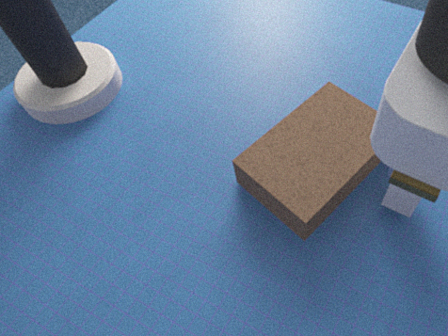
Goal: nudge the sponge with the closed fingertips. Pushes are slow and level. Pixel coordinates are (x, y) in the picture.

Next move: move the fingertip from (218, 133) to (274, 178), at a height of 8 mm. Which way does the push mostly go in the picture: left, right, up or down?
right

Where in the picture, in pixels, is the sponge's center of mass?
(317, 154)

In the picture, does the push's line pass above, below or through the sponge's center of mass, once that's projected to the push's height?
Below it

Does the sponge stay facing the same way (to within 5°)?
No.
